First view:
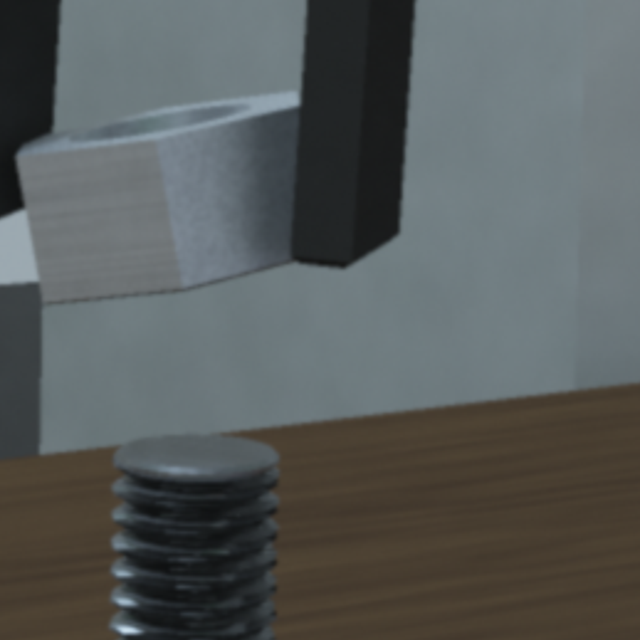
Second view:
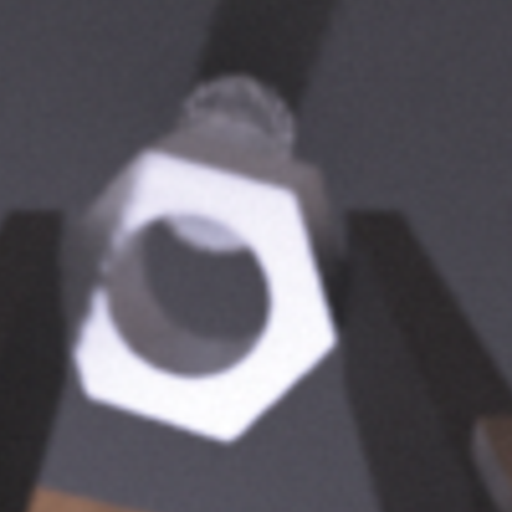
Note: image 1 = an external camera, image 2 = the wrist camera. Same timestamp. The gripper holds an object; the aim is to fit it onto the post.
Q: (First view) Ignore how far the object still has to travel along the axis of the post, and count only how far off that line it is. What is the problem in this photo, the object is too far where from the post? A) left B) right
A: A
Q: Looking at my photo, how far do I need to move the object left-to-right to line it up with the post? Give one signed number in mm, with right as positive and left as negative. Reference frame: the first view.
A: +1.3 mm
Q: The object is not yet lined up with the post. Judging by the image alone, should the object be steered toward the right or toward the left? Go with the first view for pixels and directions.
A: Toward the right
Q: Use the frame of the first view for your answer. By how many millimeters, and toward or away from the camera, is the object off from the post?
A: 4.8 mm toward the camera.
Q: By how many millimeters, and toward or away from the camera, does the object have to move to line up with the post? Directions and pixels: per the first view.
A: 4.8 mm away from the camera.
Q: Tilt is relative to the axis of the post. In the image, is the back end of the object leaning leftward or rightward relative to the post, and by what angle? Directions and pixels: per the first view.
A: Leftward, 11°
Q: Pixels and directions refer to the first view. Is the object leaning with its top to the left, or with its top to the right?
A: Top to the left
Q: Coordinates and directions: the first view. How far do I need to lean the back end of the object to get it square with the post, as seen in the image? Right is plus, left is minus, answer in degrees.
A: 11°
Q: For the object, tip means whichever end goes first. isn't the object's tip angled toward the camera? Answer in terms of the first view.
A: yes
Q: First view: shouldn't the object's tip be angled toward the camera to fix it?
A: no
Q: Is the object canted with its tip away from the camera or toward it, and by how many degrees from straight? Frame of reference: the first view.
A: Tip toward the camera, 2°
